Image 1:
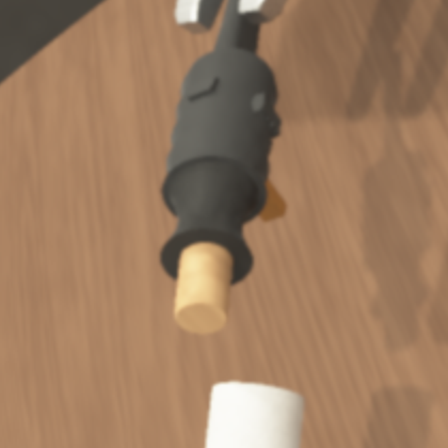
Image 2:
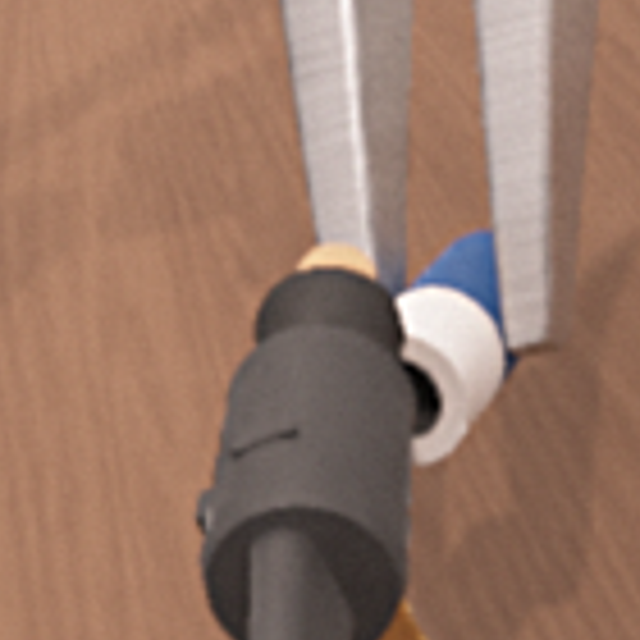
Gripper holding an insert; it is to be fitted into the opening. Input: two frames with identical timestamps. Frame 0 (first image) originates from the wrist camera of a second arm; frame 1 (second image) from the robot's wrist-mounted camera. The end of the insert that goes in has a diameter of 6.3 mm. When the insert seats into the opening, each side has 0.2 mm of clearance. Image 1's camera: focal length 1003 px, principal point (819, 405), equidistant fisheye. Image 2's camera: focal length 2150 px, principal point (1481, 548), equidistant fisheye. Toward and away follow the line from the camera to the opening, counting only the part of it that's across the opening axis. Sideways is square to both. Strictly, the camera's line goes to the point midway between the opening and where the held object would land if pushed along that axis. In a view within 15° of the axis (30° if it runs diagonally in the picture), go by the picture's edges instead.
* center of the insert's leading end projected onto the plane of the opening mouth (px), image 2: (365, 251)
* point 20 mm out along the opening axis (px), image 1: (281, 236)
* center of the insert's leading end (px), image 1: (201, 318)
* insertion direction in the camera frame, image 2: [-0.08, -0.47, 0.88]
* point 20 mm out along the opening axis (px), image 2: (305, 514)
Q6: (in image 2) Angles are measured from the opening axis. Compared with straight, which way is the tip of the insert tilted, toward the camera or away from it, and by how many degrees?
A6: Away from the camera, 7°
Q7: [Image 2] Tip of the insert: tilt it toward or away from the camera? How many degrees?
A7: Toward, 7°
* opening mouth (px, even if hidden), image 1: (258, 394)
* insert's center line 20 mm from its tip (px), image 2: (318, 427)
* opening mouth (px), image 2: (402, 398)
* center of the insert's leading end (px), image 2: (337, 278)
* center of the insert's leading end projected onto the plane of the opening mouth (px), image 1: (193, 369)
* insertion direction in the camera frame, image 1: [-0.01, 0.98, -0.21]
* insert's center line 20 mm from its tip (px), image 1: (215, 182)
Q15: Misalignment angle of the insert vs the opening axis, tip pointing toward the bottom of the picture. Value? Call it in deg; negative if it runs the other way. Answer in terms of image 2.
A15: -19
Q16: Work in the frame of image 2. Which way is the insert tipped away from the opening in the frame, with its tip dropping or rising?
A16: rising
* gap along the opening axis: 0.6 cm
